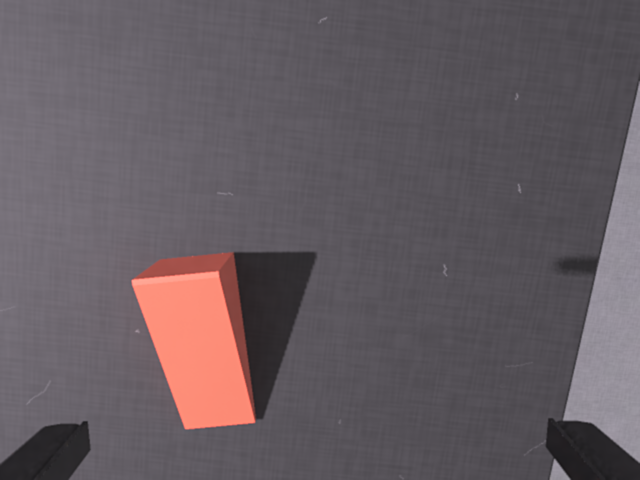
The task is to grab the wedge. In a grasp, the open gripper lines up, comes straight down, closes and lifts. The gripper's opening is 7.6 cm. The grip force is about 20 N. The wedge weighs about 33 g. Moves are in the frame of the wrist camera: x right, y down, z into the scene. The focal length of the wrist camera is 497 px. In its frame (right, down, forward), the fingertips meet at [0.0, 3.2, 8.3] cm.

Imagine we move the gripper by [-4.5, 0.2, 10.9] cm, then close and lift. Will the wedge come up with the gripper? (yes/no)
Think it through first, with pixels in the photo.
Open fingertips: [104, 330] and [301, 329]
Their height above the table: 1.2 cm
Way in: clear.
The fingers overlap it by 1.1 cm from their tips.
Width at the pads: 2.9 cm
Once gripped, the pads press on it about 5° from head-on.
Weight: about 33 g
Center of mass: [200, 327], 0.1 cm horizontally from the middle of where it's gripped
The pads can hold that.
Answer: yes
